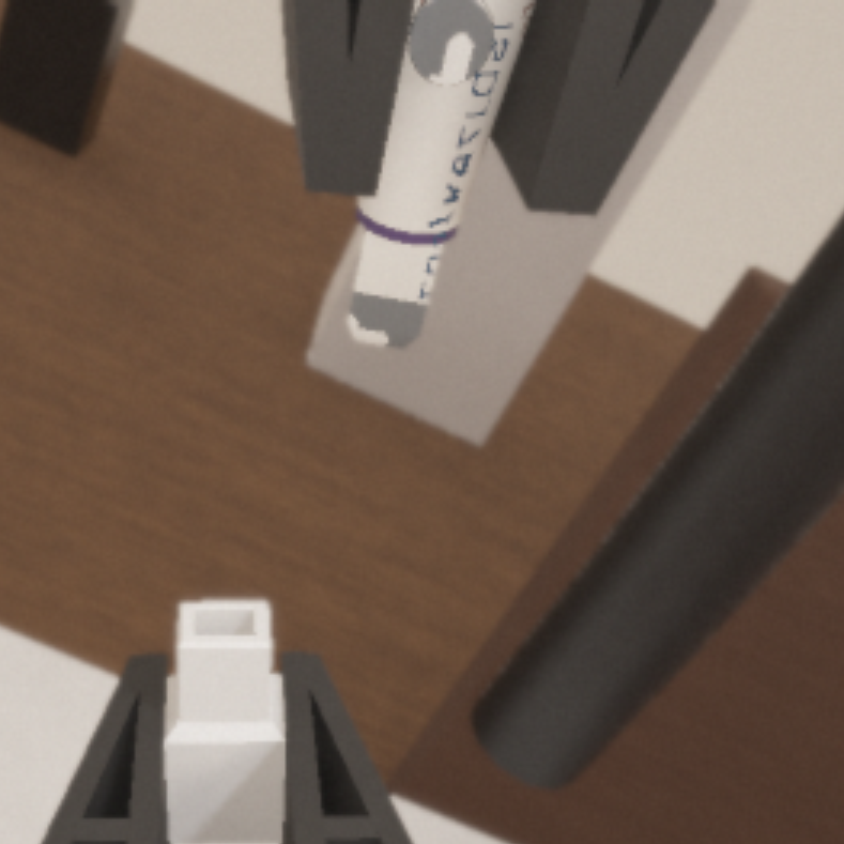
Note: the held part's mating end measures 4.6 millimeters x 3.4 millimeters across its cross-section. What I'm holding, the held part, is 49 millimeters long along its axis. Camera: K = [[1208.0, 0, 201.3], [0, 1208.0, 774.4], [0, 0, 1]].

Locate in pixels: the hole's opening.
[224, 621]

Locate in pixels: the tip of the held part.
[381, 334]

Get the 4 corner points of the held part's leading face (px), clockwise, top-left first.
[358, 320], [406, 329], [404, 349], [355, 340]

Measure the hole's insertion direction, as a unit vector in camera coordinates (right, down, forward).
[0.02, 0.74, 0.67]

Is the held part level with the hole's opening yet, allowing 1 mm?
No

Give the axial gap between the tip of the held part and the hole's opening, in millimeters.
29.6 mm

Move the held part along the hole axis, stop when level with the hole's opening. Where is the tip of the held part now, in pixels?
[351, 695]

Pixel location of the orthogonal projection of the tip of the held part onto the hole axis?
[221, 277]

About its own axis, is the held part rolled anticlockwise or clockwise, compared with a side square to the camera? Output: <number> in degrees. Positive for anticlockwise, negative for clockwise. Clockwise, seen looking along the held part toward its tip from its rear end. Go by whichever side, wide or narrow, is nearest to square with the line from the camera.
+2

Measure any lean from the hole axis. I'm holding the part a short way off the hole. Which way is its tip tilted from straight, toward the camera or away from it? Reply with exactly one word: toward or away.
away

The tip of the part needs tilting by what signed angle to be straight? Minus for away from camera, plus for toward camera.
+10°

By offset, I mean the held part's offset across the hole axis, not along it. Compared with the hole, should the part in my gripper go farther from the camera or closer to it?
It should go farther from the camera.

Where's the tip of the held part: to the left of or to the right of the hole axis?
Right

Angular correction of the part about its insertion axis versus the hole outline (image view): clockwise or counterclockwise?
counterclockwise

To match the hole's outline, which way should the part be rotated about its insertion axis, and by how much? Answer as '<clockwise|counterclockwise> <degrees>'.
counterclockwise 9
